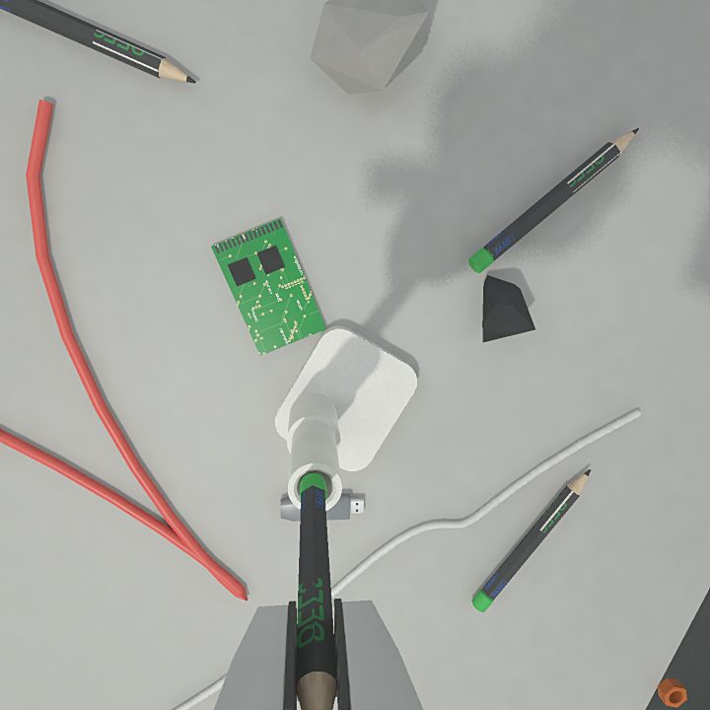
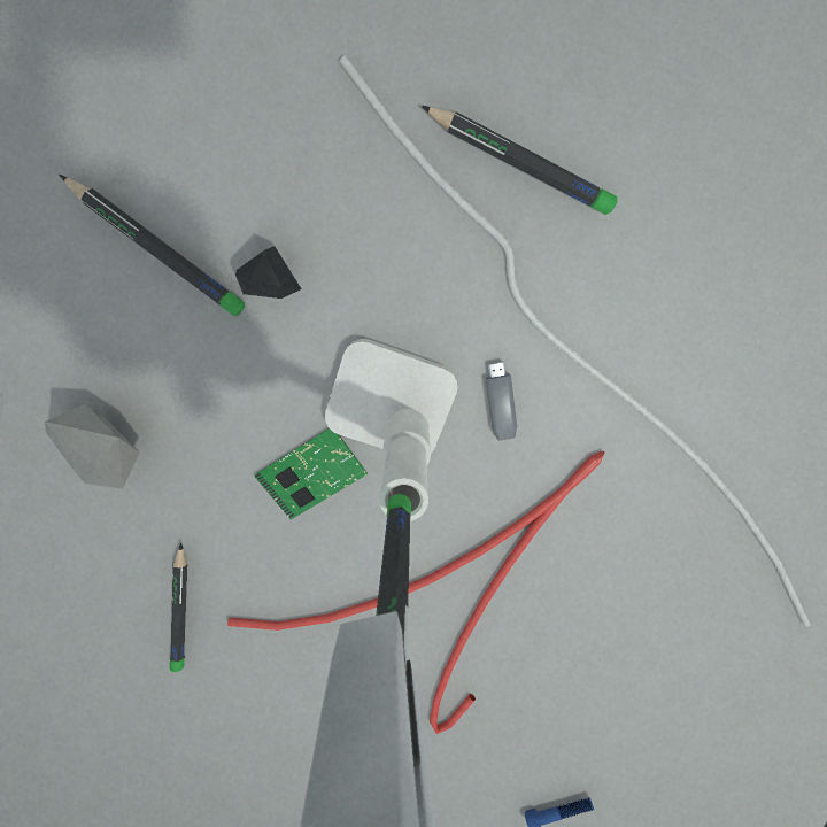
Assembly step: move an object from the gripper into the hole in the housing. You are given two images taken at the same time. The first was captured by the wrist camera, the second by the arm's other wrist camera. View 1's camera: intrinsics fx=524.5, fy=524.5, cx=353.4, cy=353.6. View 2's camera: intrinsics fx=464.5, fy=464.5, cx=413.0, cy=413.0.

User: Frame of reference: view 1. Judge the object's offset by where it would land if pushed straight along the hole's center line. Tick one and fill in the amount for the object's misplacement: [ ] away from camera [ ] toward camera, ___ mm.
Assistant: Toward camera, 2 mm
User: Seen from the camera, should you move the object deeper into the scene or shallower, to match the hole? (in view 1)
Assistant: Deeper
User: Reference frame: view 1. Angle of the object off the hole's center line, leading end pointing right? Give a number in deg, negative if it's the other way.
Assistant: 0
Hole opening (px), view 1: x=315, y=488
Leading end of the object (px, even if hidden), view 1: x=313, y=483
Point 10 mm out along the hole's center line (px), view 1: x=315, y=503
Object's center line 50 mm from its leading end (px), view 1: x=314, y=580
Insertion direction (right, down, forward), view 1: [-0.08, -0.21, 0.97]
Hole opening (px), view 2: x=404, y=500
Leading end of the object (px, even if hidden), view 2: x=399, y=503
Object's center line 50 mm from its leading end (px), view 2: x=392, y=598
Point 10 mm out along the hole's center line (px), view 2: x=403, y=515
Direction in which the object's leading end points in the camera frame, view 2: [0.01, -0.32, 0.95]
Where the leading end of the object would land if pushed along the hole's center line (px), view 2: x=399, y=502
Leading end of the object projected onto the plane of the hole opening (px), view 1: x=313, y=483
